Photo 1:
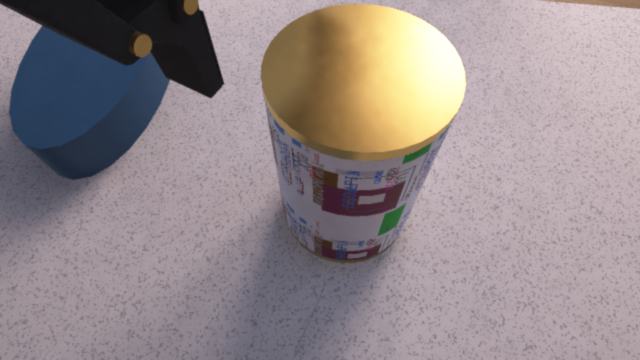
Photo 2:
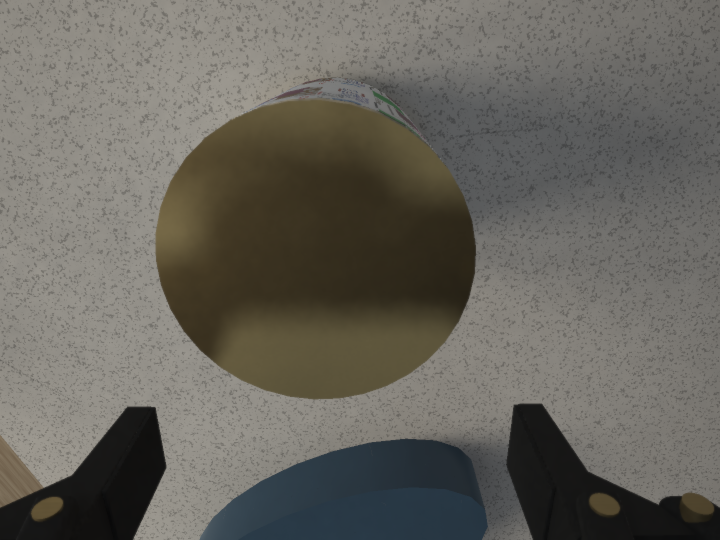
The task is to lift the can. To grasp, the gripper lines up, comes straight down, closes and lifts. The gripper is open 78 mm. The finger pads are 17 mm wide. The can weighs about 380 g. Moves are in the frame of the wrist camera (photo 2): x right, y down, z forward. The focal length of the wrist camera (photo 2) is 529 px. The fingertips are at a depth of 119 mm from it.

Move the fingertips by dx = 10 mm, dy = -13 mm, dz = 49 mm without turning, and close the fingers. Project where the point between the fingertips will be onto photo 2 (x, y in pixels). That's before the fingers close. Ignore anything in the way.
(372, 345)

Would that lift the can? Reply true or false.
false
